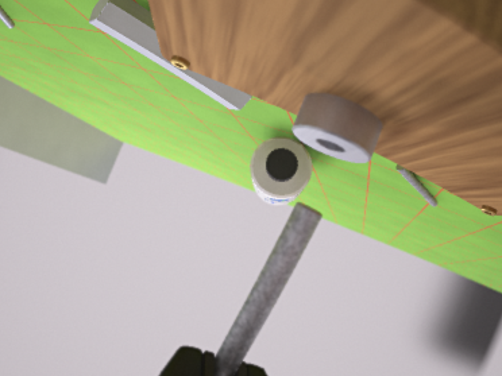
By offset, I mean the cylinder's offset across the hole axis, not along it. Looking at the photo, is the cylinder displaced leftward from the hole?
No
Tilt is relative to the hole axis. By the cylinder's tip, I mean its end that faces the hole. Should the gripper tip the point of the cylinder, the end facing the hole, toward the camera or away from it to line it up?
Away from it
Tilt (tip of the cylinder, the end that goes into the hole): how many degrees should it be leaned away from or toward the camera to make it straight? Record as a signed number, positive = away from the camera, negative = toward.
10°
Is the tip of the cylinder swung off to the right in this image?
Yes.
